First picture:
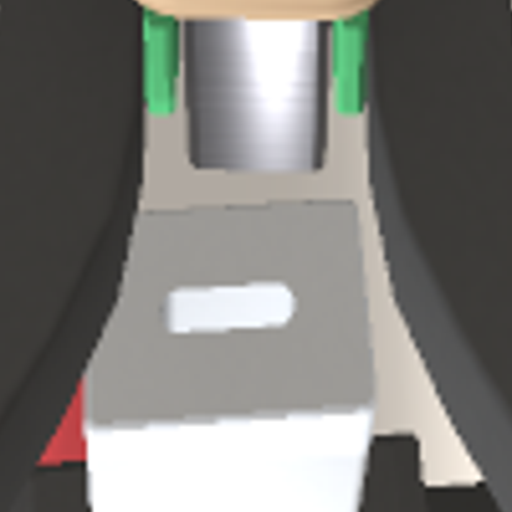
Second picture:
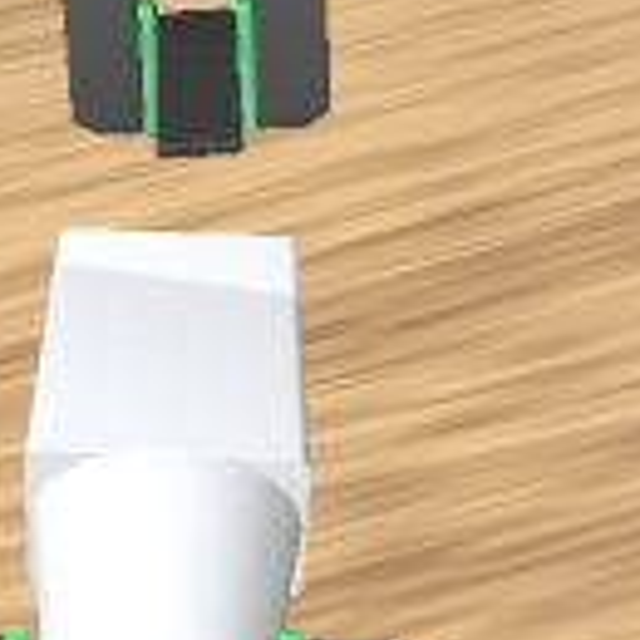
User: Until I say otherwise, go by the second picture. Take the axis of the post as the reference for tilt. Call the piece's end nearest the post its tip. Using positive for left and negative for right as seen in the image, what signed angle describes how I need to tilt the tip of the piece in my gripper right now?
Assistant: 1.7°
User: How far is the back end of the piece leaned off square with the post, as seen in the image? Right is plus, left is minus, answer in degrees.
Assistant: -1.7°
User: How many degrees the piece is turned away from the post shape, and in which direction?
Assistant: 5.2° clockwise
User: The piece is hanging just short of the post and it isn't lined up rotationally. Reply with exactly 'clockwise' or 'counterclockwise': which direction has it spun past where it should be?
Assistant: clockwise
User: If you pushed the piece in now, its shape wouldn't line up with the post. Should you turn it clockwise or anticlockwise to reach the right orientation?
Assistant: Turn it anticlockwise.
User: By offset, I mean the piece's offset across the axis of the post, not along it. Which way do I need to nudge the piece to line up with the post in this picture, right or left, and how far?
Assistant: Right, 2.1 mm
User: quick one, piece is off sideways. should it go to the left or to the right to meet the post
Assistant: to the right
